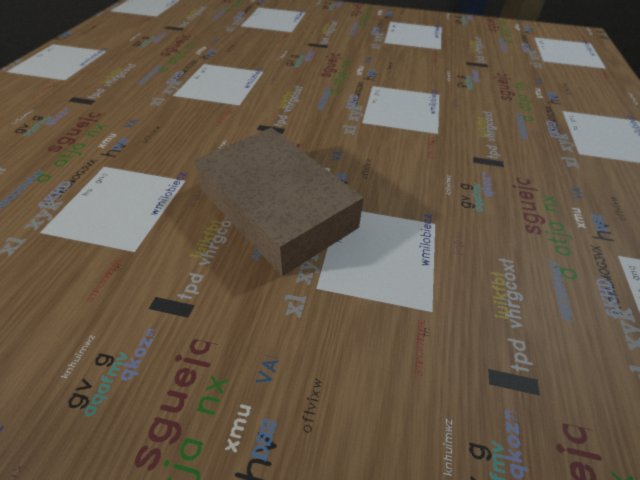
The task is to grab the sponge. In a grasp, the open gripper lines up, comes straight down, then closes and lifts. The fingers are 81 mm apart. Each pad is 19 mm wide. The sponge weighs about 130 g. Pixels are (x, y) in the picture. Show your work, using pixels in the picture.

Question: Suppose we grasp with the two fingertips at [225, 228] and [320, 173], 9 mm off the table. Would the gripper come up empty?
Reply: Way in: clear.
The fingers overlap it by 18 mm from their tips.
Width at the pads: 63 mm
Once gripped, the pads press on it head-on.
Weight: about 130 g
Center of mass: [276, 193], 1 mm horizontally from the middle of where it's gripped
The pads can hold that.
Answer: No
